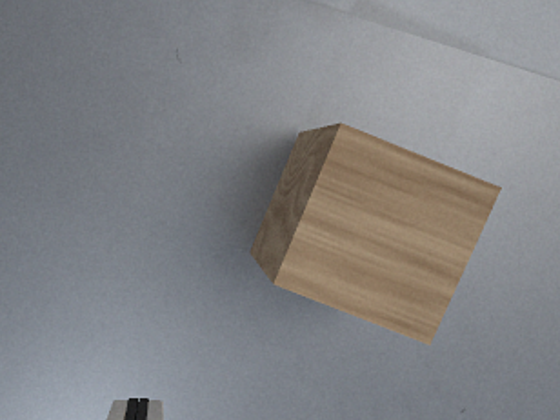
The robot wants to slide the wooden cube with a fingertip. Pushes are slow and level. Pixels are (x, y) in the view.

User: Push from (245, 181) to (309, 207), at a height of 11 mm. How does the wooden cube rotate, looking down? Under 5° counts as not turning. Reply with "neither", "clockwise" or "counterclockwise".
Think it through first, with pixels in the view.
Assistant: In the view, it goes mostly right.
The center of mass is at (356, 225). Projected to the push's height, it's at (340, 219).
The push's line passes through the center of mass.
Pushing right, through the center of mass, slides it with almost no turn.
Answer: neither
